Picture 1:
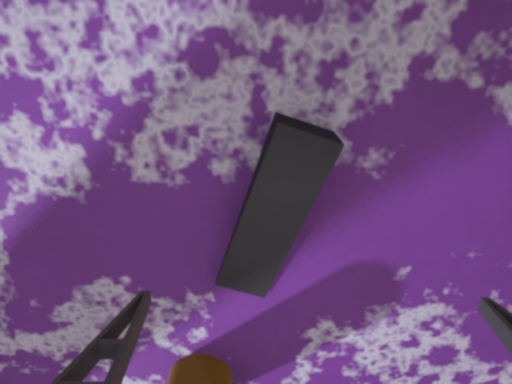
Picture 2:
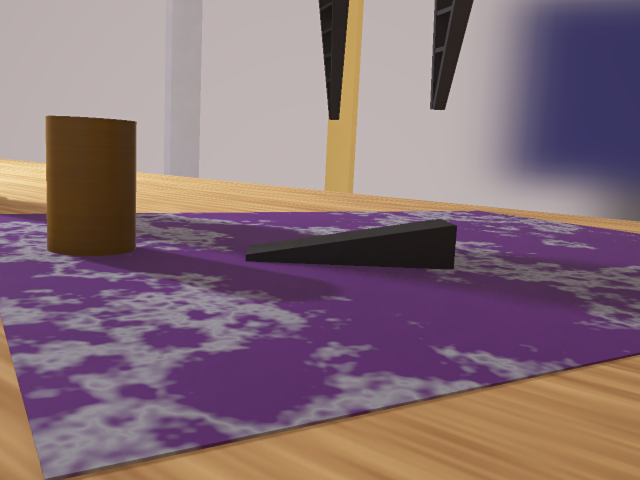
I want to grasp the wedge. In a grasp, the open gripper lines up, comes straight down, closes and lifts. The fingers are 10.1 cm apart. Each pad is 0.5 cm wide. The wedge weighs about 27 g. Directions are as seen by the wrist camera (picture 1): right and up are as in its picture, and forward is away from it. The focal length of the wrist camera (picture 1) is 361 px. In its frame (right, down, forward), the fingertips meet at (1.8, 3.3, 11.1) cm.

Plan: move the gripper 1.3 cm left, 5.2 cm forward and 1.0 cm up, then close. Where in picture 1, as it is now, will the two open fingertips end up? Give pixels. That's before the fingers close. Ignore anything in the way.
(155, 241) and (379, 246)

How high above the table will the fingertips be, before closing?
1.5 cm

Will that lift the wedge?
No.

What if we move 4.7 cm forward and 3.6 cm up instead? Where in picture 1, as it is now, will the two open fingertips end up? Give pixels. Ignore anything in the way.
(182, 184) and (412, 189)
